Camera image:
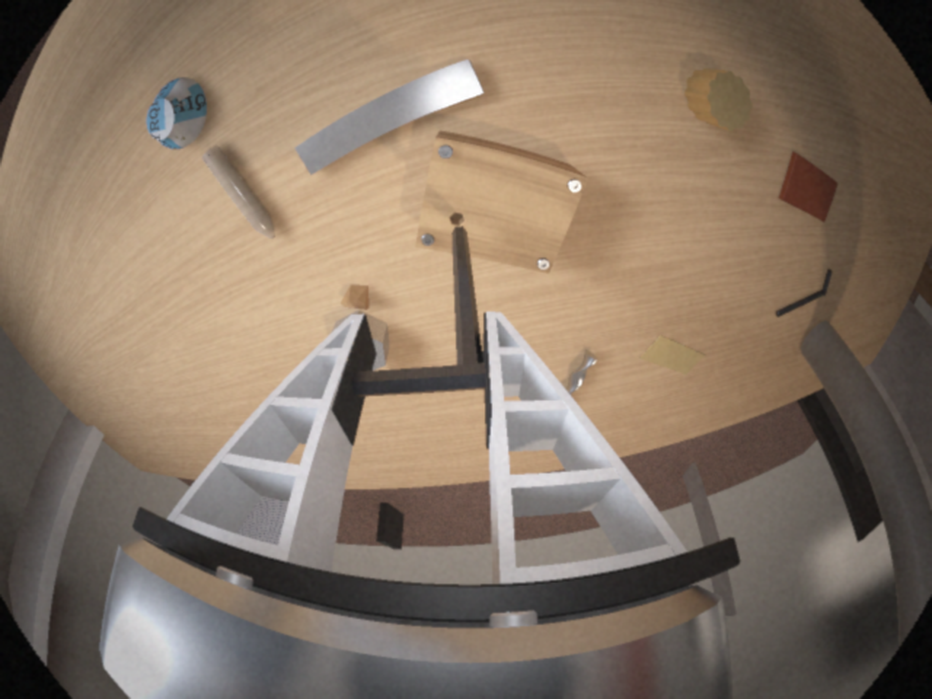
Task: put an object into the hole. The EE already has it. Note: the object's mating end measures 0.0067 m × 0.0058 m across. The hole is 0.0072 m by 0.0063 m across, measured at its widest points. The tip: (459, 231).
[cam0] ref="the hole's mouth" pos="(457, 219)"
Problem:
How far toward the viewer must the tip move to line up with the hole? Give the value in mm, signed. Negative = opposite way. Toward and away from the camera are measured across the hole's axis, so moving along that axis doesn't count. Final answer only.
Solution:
+0.9

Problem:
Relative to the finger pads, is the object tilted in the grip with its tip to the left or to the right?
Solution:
left

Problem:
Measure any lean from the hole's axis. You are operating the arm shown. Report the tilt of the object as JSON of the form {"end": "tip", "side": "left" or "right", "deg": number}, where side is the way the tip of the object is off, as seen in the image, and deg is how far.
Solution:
{"end": "tip", "side": "left", "deg": 2.1}

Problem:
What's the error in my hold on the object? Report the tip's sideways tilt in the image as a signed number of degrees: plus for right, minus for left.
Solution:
-2.1°

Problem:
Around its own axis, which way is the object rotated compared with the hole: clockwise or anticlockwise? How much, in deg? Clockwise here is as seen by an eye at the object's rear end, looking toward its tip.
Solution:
15.9° anticlockwise

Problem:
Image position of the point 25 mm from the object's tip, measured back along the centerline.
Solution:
(461, 259)

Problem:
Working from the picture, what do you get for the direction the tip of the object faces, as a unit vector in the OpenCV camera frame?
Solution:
[-0.05, -0.70, 0.71]

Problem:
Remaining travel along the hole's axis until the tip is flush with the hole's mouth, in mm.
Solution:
12.7 mm

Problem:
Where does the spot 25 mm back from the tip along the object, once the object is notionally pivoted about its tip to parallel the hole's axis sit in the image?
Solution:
(459, 259)

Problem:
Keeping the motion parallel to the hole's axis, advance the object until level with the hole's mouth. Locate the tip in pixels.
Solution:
(459, 221)

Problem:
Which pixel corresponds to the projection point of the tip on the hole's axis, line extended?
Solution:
(456, 230)

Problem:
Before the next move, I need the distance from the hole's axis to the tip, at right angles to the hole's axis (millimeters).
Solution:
1.4
